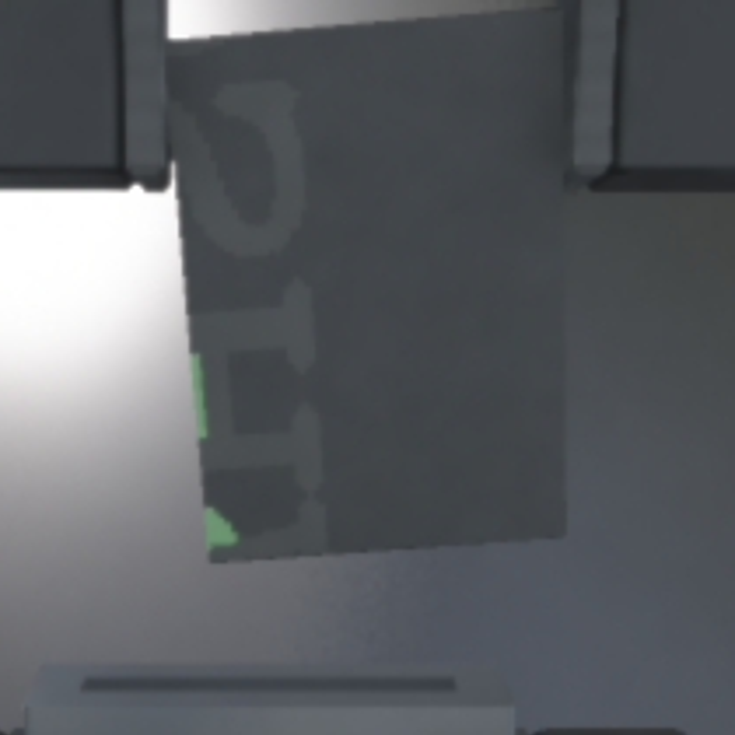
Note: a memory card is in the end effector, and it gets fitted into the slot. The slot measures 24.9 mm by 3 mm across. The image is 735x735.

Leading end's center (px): (386, 547)
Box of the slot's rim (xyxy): [80, 677, 458, 690]
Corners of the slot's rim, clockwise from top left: (84, 677), (454, 677), (458, 690), (80, 690)
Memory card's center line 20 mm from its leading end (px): (370, 234)
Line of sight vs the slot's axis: 73°
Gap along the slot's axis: 8 mm
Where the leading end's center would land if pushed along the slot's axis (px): (383, 661)
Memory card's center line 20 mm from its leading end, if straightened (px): (394, 233)
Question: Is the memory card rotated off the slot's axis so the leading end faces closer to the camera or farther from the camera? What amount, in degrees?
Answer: 1° farther
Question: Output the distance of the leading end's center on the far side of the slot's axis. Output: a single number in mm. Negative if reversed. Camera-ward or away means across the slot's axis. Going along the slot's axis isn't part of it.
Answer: 6
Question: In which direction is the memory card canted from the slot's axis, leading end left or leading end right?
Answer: Right
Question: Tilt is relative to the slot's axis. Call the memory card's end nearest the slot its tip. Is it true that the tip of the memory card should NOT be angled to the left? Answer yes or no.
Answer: no
